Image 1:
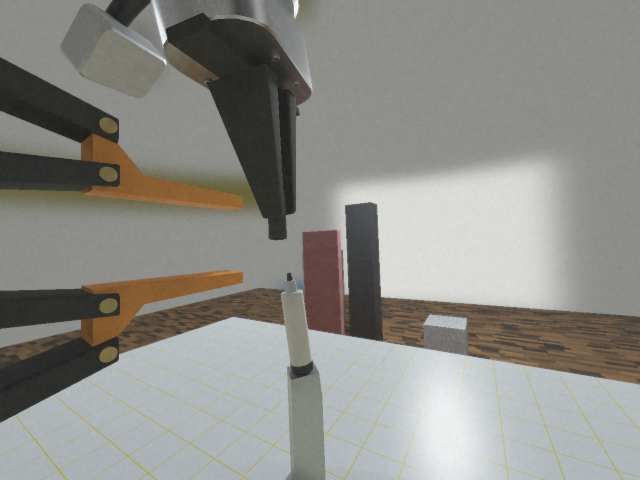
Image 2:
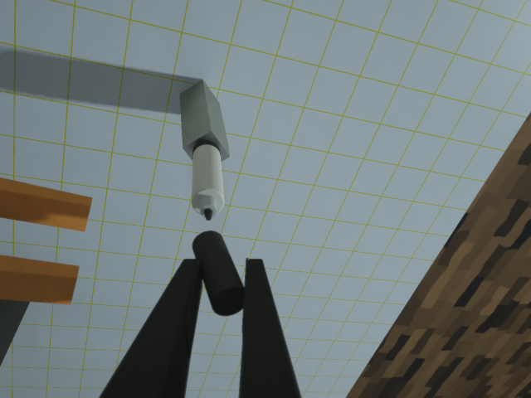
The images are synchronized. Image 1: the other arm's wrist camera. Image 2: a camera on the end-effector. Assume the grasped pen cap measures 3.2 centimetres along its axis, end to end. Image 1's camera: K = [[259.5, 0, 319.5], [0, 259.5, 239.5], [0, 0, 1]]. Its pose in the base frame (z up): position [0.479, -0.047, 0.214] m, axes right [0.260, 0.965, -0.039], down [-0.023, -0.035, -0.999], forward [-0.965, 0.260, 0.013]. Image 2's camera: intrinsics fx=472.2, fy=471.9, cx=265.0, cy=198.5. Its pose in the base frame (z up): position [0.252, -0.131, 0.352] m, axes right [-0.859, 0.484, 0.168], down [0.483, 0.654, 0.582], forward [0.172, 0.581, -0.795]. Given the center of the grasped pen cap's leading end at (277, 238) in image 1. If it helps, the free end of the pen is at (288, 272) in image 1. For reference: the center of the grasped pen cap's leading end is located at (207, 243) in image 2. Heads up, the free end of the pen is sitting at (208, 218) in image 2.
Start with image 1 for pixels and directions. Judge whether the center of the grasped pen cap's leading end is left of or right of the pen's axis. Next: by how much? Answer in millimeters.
Left, 4 mm
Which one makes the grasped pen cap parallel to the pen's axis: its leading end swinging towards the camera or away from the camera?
Away
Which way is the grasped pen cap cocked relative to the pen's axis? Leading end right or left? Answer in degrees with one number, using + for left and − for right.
5
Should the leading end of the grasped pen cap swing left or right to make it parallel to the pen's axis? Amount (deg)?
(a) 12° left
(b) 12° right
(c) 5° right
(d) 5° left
c
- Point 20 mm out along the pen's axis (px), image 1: (284, 242)
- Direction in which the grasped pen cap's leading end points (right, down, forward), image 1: [0.07, 0.98, -0.18]
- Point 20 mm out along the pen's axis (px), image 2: (209, 247)
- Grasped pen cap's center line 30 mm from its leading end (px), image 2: (228, 297)
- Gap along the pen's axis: 23 mm
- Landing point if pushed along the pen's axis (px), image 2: (206, 210)
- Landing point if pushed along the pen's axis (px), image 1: (282, 273)
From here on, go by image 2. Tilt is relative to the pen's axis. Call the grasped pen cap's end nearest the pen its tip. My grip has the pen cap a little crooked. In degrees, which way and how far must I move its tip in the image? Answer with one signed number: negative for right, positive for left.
-12°
